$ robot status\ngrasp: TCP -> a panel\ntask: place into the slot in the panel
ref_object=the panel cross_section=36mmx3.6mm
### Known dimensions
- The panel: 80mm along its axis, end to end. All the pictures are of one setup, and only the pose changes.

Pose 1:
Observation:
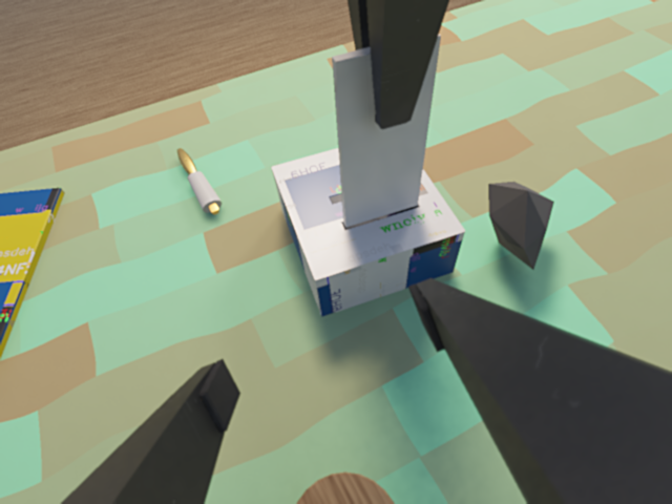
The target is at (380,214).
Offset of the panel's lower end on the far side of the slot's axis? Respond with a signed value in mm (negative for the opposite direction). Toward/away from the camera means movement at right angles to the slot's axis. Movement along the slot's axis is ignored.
0.0
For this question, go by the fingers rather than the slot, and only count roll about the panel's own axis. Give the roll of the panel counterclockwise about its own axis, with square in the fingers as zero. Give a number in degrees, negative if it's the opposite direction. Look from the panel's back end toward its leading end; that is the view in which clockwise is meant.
0
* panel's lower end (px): (380,213)
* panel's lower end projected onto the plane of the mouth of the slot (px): (380,214)
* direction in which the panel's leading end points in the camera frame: [0.05, 0.58, 0.81]

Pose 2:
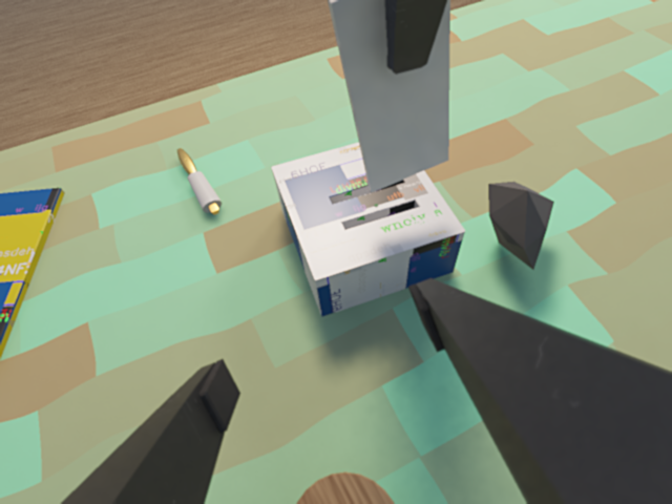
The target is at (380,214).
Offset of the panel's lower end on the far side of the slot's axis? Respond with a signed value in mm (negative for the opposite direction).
4.8
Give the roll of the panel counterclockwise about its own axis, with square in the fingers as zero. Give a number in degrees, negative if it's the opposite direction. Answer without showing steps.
0
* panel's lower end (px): (408,174)
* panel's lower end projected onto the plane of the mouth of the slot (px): (405,208)
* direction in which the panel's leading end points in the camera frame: [0.20, 0.53, 0.83]

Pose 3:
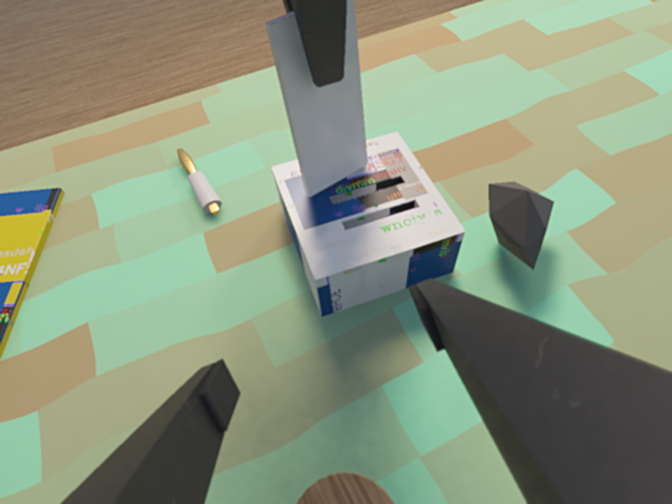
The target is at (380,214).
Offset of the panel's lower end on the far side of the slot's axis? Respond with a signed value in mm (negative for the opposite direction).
23.6
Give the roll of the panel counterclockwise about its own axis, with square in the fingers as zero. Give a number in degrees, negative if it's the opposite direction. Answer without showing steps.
16
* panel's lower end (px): (337,178)
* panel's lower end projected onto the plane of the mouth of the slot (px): (337,179)
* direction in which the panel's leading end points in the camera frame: [0.12, 0.63, 0.76]

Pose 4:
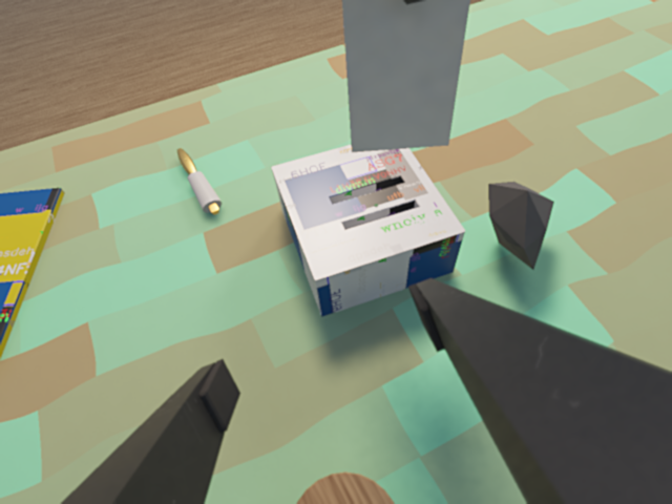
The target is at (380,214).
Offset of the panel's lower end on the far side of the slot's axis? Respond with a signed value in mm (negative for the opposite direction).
-5.7
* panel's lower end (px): (399,146)
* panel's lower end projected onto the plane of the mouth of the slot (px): (393,224)
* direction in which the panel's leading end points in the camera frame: [0.07, 0.62, 0.78]
